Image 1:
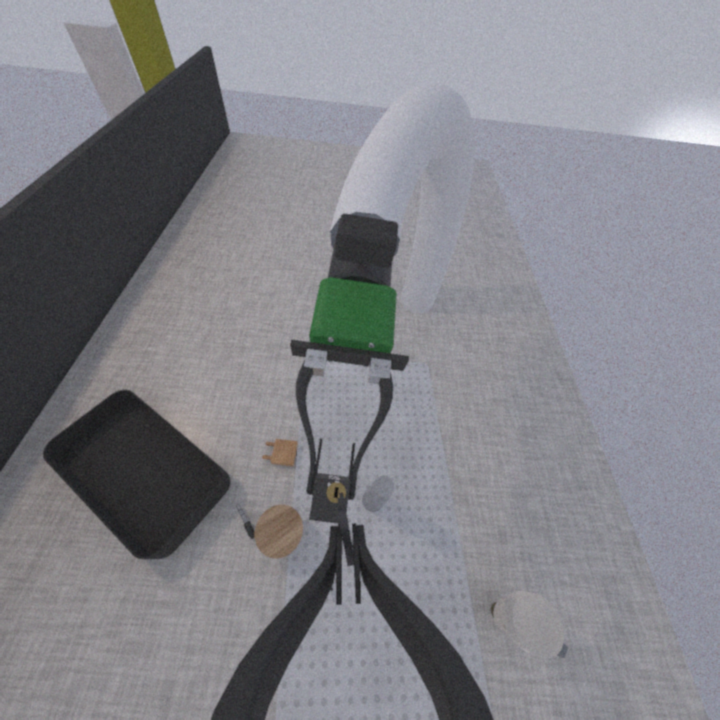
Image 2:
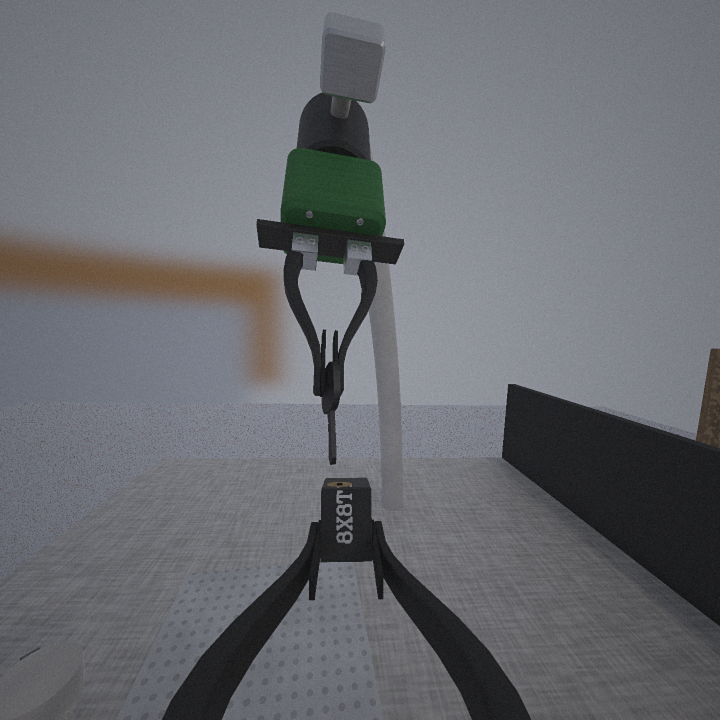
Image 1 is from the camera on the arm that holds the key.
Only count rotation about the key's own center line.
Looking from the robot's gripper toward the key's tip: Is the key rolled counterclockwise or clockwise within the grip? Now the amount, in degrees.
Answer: 9 degrees counterclockwise

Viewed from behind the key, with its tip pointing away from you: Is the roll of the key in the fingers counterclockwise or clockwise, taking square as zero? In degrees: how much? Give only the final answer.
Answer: 9 degrees counterclockwise
